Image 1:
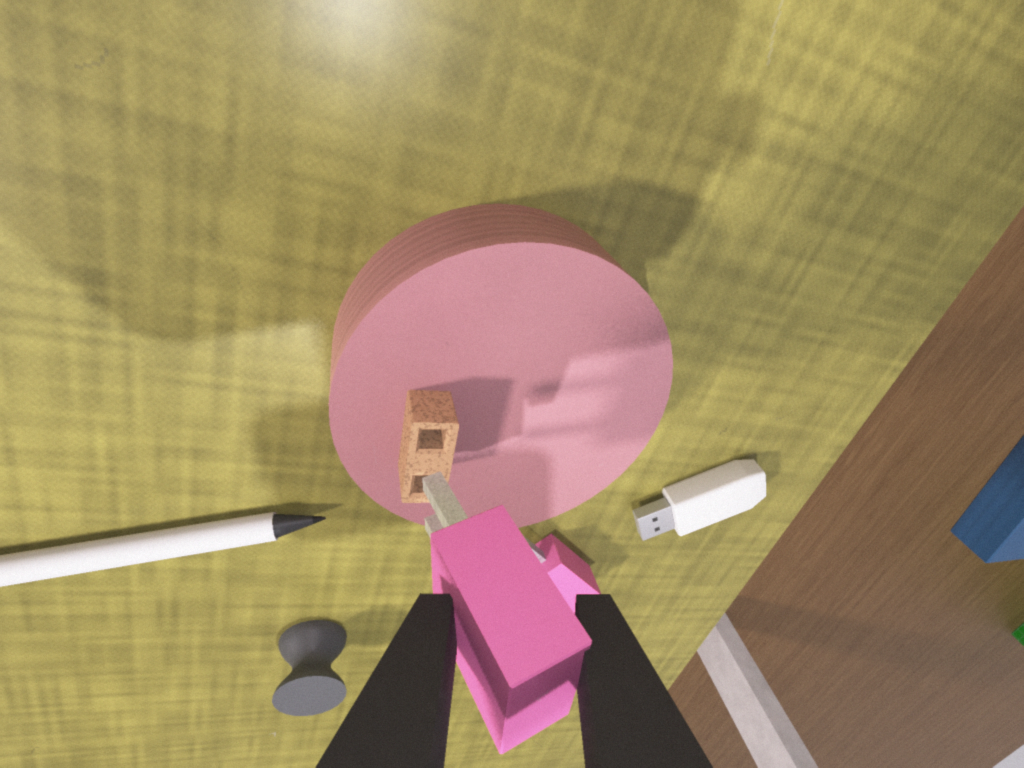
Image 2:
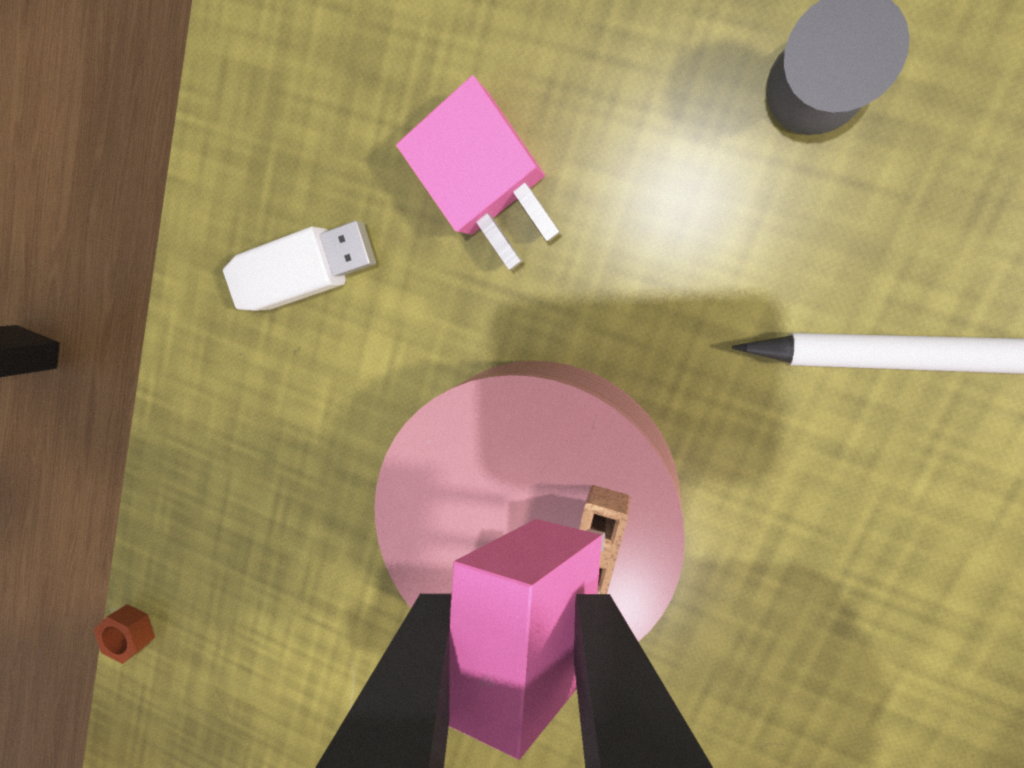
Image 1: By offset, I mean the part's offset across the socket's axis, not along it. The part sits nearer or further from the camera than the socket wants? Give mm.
Further, 1 mm.
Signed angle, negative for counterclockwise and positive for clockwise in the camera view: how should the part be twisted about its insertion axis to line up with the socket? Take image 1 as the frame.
10°
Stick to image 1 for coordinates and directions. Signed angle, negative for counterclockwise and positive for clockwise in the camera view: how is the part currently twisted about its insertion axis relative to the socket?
-10°
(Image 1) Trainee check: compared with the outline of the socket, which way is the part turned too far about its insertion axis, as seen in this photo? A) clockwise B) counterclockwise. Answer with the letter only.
B
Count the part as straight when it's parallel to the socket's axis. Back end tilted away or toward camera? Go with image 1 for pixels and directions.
away
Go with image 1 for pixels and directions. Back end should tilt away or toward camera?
toward
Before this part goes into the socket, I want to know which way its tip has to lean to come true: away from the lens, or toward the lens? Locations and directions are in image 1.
Away from the lens
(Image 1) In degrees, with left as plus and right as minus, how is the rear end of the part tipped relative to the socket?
-16°
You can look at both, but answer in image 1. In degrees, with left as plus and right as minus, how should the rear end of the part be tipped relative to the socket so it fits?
+16°
